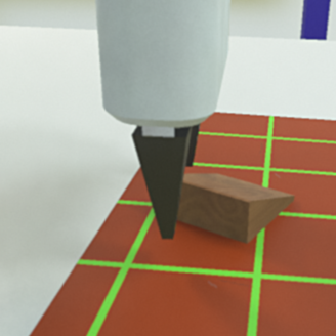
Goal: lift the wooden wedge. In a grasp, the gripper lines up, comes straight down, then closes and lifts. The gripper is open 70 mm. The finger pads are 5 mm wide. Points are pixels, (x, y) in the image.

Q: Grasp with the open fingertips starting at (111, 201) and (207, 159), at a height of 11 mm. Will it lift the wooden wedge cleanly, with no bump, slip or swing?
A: No
